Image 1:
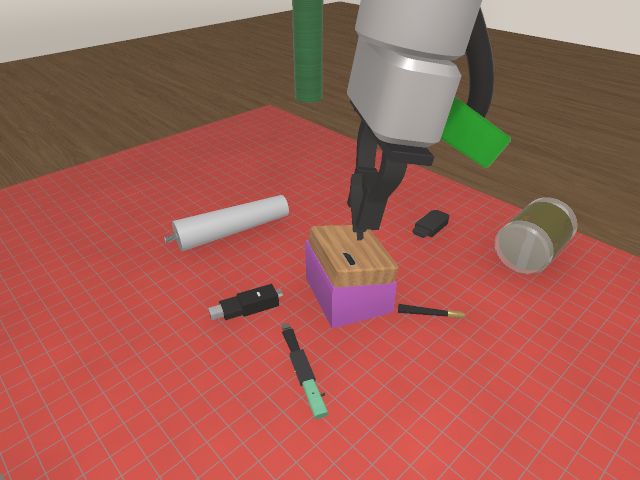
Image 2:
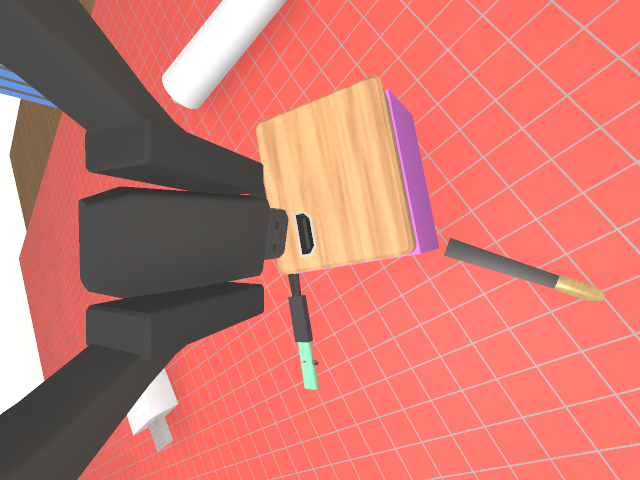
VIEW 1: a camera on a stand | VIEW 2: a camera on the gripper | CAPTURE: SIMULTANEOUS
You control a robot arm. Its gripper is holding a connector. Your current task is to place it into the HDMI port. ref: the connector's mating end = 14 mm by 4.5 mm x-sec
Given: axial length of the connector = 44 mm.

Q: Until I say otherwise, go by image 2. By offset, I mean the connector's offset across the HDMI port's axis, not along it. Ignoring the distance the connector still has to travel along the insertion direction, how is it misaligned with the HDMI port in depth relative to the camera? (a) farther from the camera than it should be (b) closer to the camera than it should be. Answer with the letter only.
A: b
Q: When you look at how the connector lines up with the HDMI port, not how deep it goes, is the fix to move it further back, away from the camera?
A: Yes
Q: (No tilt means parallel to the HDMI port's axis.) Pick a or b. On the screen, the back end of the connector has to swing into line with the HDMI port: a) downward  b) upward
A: b
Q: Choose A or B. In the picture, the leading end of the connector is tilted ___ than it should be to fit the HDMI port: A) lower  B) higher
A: B
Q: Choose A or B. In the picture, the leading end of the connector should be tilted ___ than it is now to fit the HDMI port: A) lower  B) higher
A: A
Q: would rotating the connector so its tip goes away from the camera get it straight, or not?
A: yes
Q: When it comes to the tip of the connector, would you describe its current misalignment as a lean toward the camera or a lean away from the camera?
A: Toward
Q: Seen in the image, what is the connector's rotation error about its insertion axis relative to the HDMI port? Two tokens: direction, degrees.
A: clockwise 24
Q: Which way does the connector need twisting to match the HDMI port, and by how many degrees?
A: Counterclockwise, 24°
